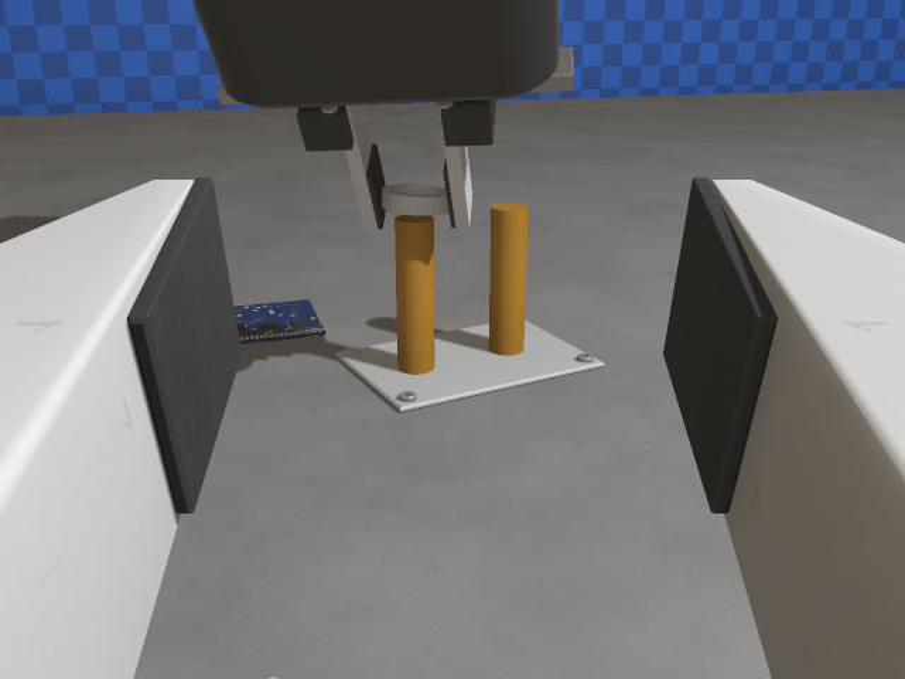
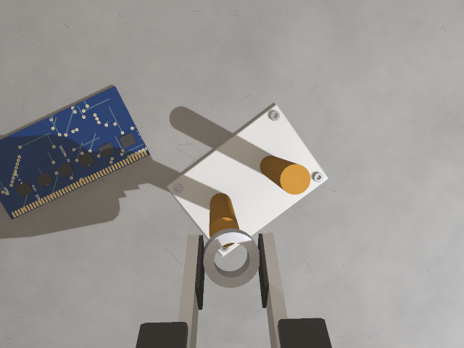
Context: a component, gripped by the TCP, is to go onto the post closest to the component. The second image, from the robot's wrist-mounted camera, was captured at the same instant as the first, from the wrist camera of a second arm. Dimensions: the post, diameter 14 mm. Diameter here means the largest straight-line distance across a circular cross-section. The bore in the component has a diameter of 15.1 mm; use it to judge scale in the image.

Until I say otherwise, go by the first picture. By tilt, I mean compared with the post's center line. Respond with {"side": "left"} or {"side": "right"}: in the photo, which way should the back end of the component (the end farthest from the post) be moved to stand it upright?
{"side": "left"}
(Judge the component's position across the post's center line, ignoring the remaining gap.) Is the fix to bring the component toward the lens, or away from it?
Away from the lens, 8.7 mm.
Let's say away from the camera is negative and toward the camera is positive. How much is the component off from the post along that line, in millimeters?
+8.7 mm
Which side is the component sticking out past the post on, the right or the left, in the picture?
right
